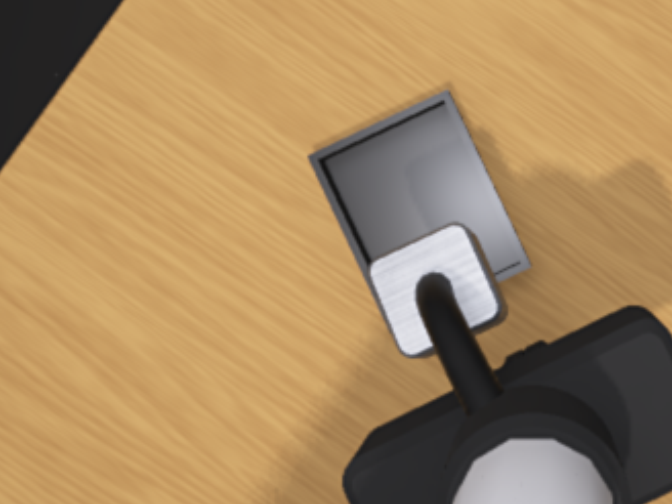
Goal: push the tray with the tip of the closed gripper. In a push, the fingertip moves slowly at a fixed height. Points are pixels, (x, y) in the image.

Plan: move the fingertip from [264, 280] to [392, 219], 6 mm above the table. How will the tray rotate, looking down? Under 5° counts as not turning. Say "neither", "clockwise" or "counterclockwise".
neither
